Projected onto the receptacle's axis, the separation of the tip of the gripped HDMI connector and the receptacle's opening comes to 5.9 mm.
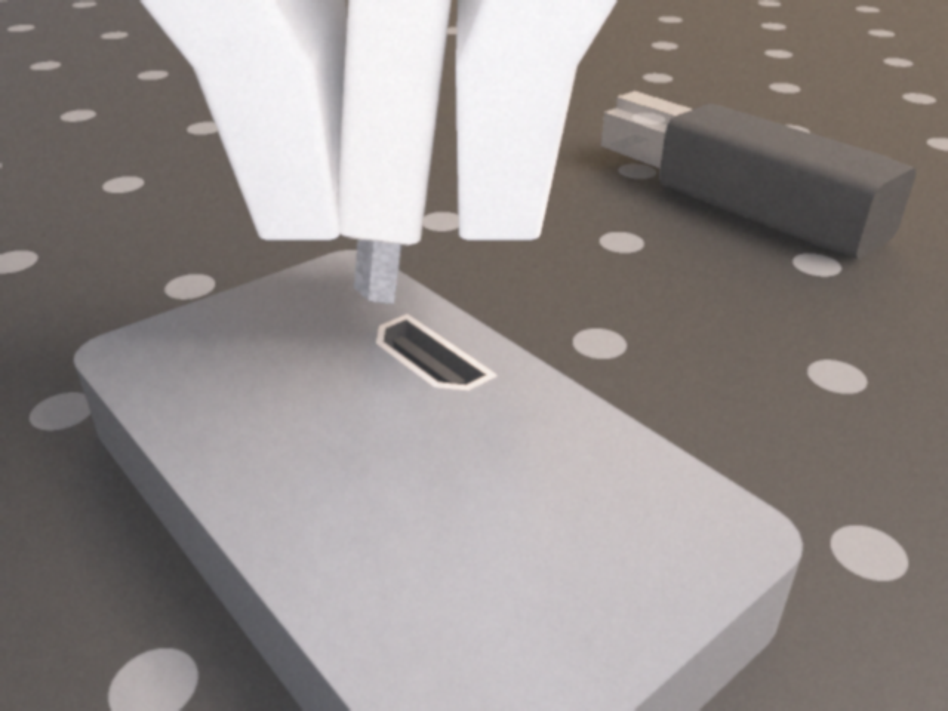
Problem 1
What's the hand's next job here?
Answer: Tilt the gripped HDMI connector's top 8° left, pivoting on its tip. Twist it 41° counterclockwise, as seen from its top. Shift the gripped HDMI connector 5.0 mm right and 8.7 mm towards the camera. Then guide it straight in.

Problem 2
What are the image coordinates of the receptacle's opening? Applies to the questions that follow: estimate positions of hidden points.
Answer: (427, 353)

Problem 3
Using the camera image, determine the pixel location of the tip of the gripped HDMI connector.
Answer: (378, 269)

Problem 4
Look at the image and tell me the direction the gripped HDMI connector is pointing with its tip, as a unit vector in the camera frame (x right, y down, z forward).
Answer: [-0.15, 0.80, 0.58]

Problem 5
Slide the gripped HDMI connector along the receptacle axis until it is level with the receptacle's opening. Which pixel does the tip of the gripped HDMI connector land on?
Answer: (381, 313)

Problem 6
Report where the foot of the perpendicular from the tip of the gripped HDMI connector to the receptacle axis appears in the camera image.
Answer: (426, 307)

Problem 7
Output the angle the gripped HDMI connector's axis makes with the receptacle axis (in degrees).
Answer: 8°
